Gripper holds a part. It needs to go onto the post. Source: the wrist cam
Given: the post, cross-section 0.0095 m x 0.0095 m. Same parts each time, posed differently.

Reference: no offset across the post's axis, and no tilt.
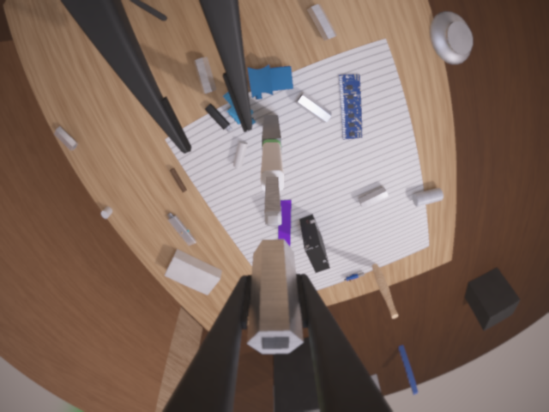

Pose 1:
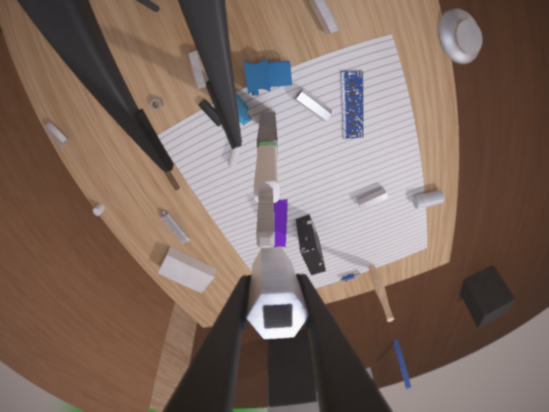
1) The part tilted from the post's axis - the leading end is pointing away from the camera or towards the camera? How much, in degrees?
26° away

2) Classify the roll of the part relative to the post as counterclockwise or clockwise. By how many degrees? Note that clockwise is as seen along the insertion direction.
1° counterclockwise

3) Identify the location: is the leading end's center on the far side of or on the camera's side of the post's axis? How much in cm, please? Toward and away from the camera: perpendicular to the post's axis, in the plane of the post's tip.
0.38 cm to the far side

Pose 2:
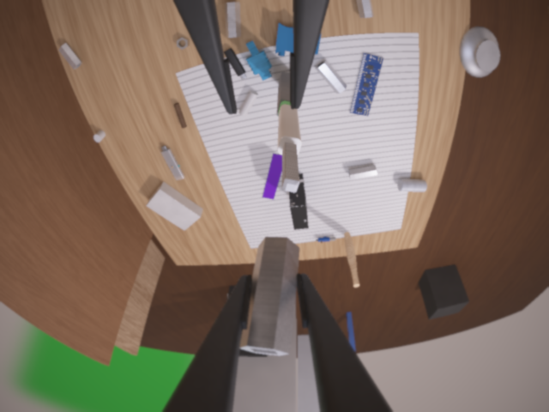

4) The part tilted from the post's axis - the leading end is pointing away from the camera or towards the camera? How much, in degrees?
6° towards

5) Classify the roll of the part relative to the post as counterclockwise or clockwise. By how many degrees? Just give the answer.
19° counterclockwise

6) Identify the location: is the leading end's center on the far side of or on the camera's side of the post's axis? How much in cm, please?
0.72 cm to the camera's side

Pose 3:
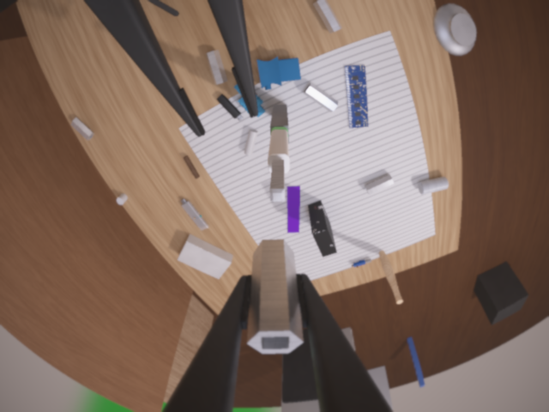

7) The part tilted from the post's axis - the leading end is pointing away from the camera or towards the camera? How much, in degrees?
2° away

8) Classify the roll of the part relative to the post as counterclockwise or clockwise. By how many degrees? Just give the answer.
1° clockwise

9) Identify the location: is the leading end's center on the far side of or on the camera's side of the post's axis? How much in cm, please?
0.11 cm to the far side

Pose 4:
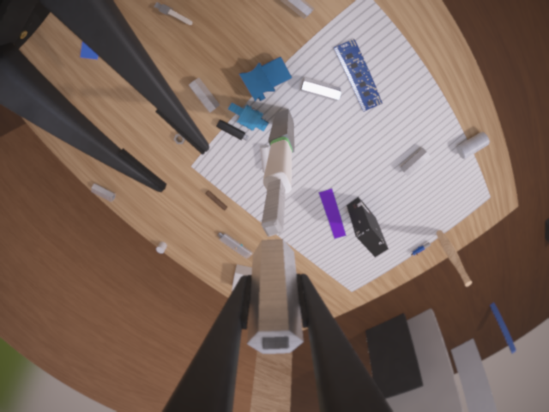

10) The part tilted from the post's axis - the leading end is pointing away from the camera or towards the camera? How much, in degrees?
2° away

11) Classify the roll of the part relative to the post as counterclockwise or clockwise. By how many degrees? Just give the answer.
19° clockwise

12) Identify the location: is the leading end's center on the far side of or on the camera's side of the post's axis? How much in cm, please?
0.05 cm to the far side
